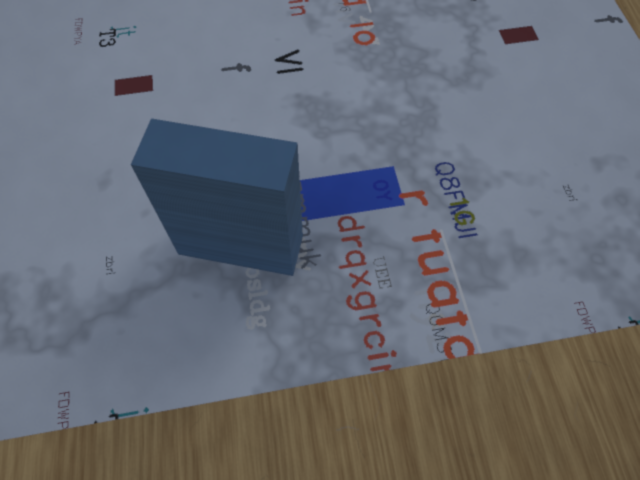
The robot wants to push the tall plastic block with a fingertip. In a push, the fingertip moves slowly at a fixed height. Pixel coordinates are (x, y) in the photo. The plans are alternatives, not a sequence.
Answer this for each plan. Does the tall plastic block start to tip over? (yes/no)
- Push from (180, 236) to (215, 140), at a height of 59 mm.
yes
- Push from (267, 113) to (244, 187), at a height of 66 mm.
yes
